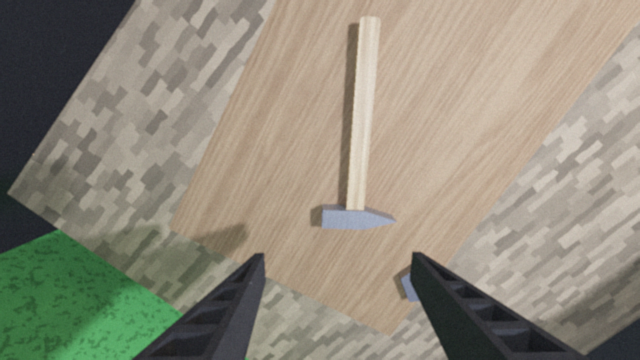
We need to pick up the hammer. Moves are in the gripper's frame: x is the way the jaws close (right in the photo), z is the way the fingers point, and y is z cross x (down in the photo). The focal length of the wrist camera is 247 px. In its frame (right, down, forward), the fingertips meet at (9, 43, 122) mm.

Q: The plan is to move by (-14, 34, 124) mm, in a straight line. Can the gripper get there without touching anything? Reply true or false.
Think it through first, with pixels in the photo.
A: Path of the gripper's tip: (338, 266) to (313, 225)
Height above the table: 174 mm to 50 mm
Nothing is in the way.
Answer: true
